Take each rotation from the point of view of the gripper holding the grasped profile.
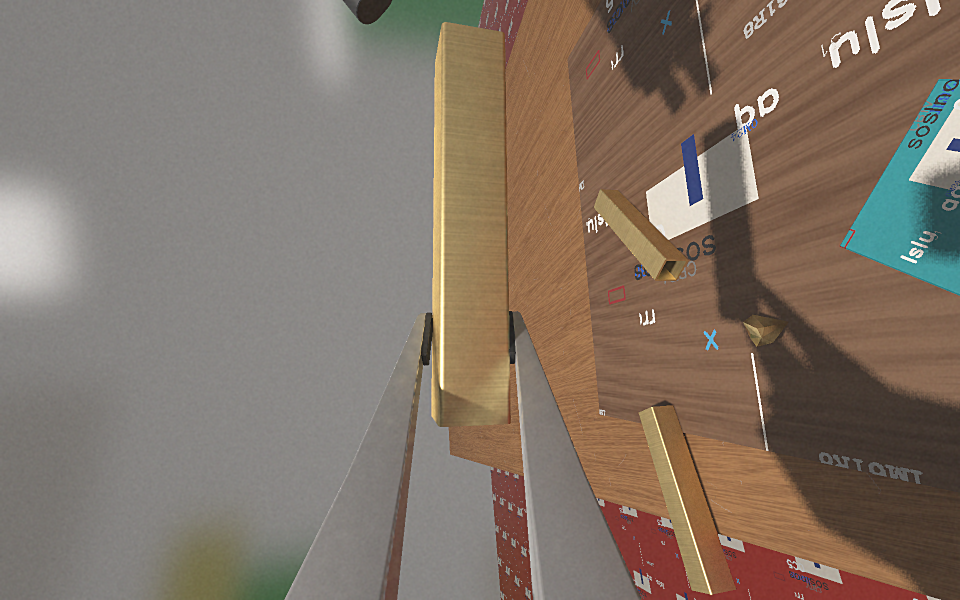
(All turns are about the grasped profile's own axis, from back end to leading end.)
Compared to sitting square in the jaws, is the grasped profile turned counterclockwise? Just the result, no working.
no
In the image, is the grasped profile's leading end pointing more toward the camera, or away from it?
away
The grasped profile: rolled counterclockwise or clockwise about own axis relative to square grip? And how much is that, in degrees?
clockwise, 14 deg
